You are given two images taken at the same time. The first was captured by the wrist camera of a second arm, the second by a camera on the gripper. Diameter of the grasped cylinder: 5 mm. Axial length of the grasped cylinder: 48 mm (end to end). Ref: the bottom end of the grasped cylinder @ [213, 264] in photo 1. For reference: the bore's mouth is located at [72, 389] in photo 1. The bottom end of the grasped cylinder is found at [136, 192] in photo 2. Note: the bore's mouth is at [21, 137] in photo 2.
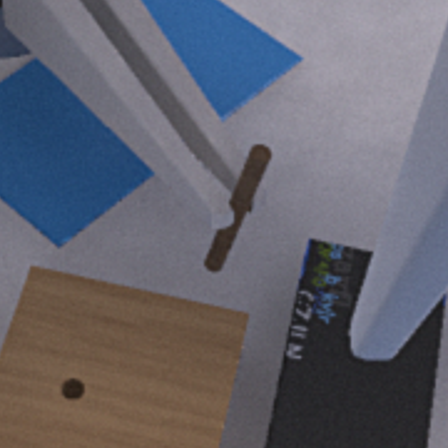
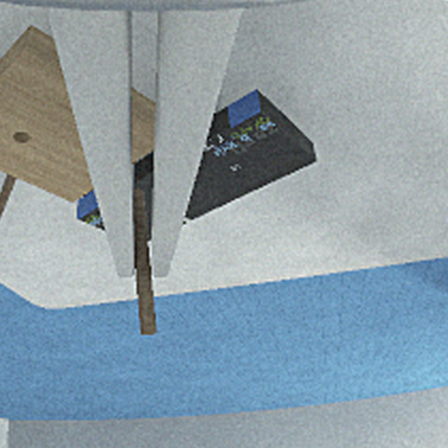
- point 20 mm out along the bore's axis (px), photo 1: [72, 351]
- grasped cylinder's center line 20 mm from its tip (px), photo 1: [231, 221]
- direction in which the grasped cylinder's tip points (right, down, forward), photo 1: [-0.15, 0.46, 0.87]
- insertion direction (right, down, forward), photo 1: [-0.02, 0.51, 0.86]
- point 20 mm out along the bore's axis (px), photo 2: [14, 180]
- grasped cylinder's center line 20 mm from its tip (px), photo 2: [141, 248]
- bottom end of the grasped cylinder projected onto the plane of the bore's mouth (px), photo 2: [137, 131]
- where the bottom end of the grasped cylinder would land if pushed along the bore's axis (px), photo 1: [204, 320]
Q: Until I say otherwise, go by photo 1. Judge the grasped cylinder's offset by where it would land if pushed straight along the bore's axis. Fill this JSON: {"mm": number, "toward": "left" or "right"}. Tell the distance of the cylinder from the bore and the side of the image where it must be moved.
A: {"mm": 34.9, "toward": "left"}
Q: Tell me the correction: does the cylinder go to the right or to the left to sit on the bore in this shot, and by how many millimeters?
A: To the left, 34.9 millimeters
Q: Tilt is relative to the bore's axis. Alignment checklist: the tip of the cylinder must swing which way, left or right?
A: right
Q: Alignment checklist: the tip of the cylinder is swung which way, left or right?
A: left
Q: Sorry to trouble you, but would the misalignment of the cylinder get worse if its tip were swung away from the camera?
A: Yes
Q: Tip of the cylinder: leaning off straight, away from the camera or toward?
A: Away
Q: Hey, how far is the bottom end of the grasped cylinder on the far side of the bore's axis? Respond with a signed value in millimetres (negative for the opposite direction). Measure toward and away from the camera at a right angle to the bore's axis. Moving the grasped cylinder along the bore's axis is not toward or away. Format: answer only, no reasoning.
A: +25.8
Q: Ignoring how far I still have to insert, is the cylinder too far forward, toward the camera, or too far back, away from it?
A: It's too far back.
